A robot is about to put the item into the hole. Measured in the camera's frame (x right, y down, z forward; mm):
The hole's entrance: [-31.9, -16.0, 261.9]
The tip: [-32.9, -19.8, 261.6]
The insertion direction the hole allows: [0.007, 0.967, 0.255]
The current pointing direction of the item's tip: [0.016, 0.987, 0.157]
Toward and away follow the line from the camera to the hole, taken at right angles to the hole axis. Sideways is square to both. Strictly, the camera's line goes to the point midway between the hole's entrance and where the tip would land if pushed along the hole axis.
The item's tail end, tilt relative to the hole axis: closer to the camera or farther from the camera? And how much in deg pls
farther, 6°
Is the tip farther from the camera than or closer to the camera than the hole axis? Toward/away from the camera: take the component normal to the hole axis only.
farther
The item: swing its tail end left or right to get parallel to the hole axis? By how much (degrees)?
0°
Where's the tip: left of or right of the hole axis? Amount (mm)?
left, 1 mm
